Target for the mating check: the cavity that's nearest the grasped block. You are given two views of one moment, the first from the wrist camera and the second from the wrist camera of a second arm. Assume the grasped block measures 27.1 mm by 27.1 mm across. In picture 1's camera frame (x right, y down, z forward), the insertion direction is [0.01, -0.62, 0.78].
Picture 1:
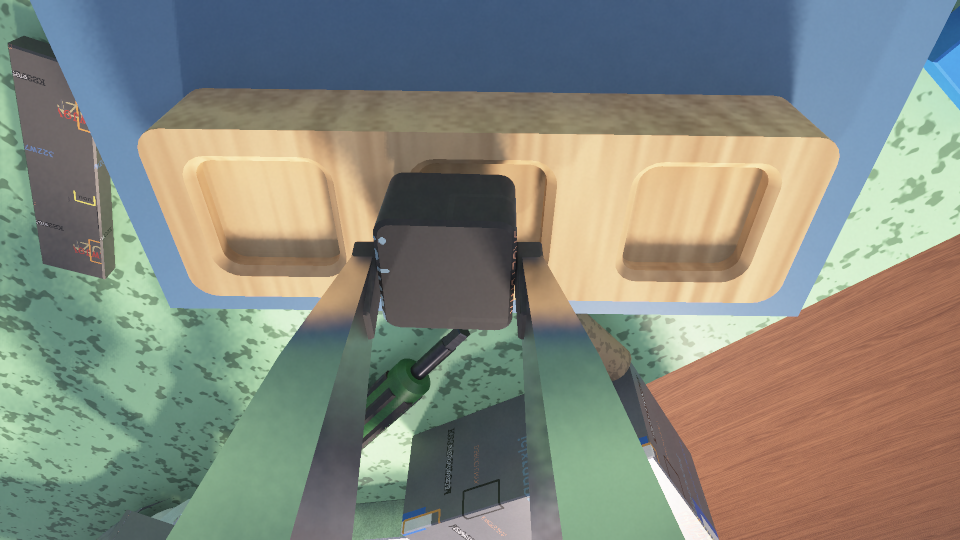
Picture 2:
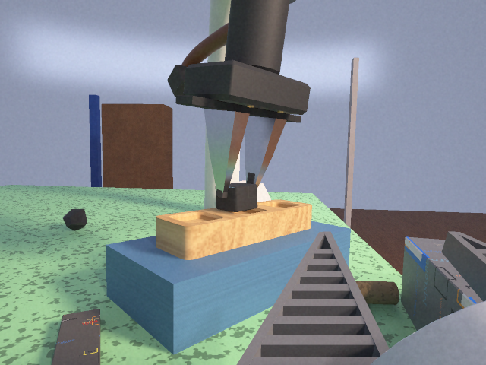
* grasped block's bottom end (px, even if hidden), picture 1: (453,225)
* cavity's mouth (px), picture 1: (481,224)
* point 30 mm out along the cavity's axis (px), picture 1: (480,313)
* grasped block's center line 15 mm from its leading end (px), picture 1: (447,265)
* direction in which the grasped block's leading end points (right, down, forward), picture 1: [0.03, -0.60, 0.80]
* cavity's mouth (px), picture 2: (242,209)
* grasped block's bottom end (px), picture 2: (236,208)
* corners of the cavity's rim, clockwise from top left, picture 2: (219,209), (243,205), (266,210), (242,214)
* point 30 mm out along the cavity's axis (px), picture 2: (243,175)
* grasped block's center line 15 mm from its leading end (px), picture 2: (236,190)
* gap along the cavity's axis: 1.7 mm
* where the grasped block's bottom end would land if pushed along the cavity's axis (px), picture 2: (236,210)
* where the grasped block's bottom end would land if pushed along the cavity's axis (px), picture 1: (453,221)
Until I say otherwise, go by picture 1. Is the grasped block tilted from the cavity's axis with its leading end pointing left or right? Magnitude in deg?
2 degrees right
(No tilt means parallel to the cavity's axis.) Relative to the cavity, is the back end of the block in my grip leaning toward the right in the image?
No
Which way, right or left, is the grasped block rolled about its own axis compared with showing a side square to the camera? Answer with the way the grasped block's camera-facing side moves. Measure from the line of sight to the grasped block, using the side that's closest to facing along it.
left
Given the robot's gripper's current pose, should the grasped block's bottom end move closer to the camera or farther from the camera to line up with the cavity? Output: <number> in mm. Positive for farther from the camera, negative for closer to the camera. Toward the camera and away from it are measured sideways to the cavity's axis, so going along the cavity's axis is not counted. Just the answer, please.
0.3
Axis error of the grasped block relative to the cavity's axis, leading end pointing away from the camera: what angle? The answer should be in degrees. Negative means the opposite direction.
2
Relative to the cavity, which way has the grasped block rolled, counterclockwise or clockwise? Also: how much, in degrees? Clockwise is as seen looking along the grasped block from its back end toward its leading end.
0 degrees
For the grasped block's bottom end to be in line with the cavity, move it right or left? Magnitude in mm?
6.4 mm right
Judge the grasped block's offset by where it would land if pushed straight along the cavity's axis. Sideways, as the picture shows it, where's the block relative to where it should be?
Too far left
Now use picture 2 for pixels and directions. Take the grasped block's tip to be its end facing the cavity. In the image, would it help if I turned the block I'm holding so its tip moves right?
No
